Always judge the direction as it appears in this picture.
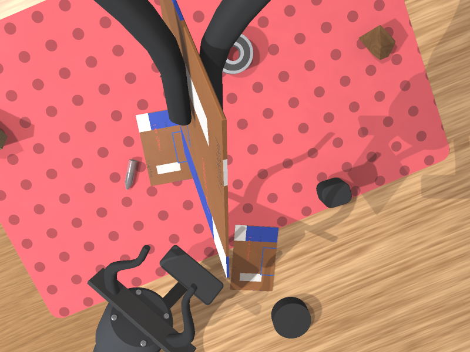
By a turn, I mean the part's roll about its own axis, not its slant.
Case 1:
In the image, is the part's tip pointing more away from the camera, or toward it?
away
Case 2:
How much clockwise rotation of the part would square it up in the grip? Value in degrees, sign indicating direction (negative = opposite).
+19
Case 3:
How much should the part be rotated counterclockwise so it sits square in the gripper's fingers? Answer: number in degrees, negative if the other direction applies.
-19
